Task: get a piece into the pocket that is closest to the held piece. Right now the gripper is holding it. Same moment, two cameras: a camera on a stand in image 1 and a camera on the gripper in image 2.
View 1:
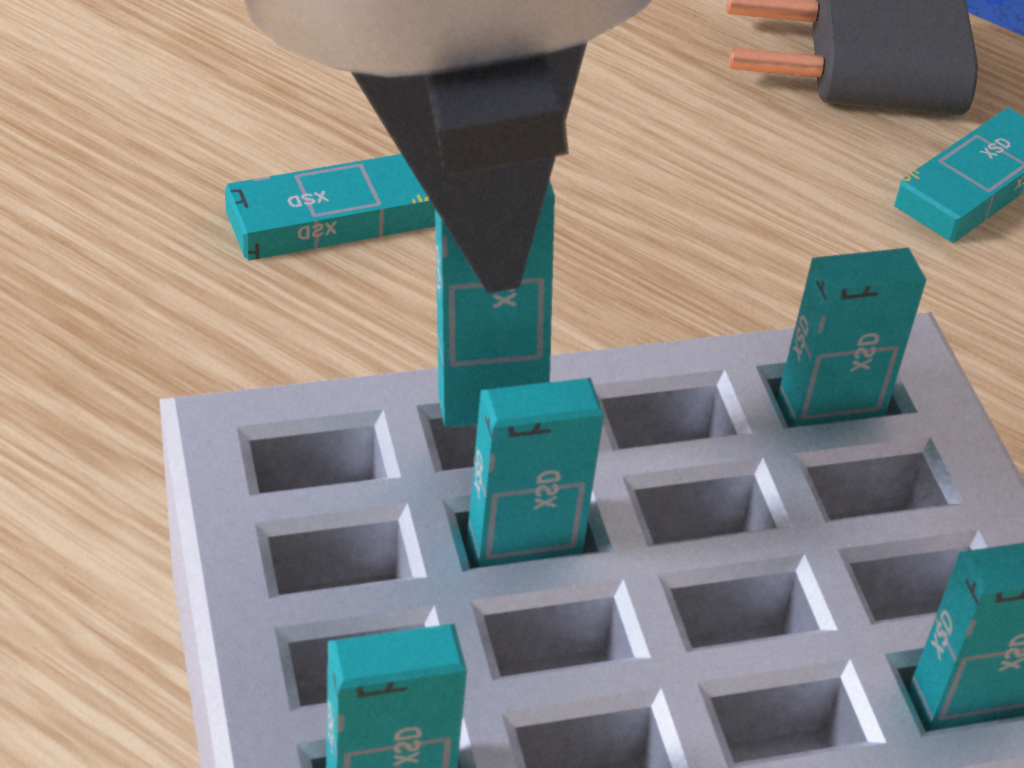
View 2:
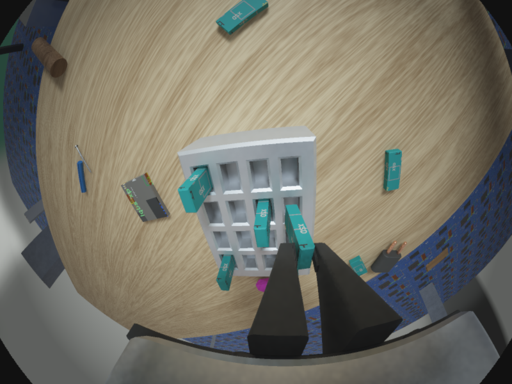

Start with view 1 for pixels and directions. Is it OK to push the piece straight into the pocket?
Not yet. Swing the piece's tail end 4° right and 7° closer to the camera, pivoting on its leading end. Turn it 5° counterclockwise, as seen from its tail end. Shift the piece 2 mm farther from the camera. Then slide it straight in.
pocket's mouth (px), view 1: (497, 429)
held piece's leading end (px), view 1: (493, 411)
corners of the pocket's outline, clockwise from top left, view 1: (428, 411), (549, 397), (567, 448), (443, 463)
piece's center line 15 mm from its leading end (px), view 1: (493, 320)
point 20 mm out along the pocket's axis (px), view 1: (508, 324)
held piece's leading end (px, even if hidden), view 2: (290, 214)
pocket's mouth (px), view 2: (292, 210)
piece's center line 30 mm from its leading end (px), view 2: (302, 250)
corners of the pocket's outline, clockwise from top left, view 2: (283, 199), (299, 198), (300, 221), (285, 222)
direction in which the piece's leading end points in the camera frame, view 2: [-0.04, -0.44, 0.90]
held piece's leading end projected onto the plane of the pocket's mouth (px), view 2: (289, 209)
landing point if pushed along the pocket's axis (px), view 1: (490, 438)
